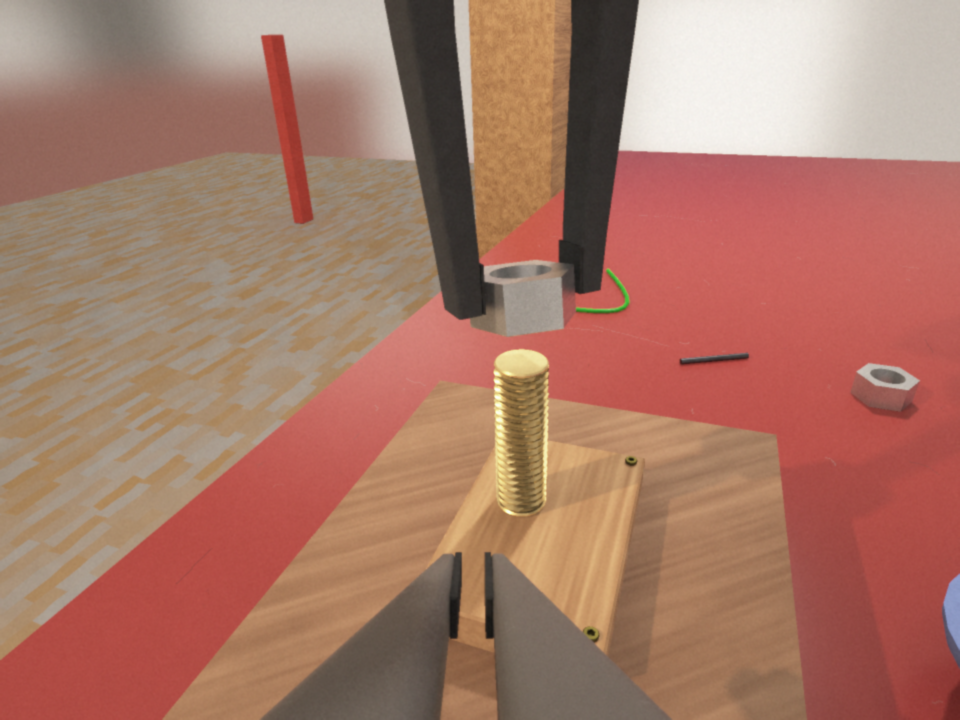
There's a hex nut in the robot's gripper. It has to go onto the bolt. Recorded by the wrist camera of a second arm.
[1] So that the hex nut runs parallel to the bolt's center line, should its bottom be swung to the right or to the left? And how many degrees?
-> 4 deg left

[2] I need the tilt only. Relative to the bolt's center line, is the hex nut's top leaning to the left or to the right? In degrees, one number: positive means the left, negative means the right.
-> 4

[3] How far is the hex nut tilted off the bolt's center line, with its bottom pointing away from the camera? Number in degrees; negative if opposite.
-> -8

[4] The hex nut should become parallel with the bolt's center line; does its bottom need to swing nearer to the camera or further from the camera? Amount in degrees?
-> 8 deg further

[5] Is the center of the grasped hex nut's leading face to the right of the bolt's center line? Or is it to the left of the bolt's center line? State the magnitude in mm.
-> 0.9 mm right

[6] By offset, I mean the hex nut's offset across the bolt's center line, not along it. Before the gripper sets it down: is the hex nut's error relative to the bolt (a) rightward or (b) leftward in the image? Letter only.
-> a

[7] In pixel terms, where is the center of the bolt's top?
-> [521, 361]

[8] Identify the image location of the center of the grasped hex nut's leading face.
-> [524, 320]

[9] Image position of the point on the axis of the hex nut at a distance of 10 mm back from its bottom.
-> [521, 291]

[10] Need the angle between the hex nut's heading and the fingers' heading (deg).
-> 5

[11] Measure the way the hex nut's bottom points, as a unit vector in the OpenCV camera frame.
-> [0.09, 0.94, 0.34]

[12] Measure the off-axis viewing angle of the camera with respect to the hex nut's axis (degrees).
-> 74

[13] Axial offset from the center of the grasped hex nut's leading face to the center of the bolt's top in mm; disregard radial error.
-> 15.5 mm

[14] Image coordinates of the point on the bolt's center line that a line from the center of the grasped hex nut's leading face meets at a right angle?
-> [521, 321]

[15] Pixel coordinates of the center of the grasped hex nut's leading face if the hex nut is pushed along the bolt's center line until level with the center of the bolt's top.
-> [523, 360]
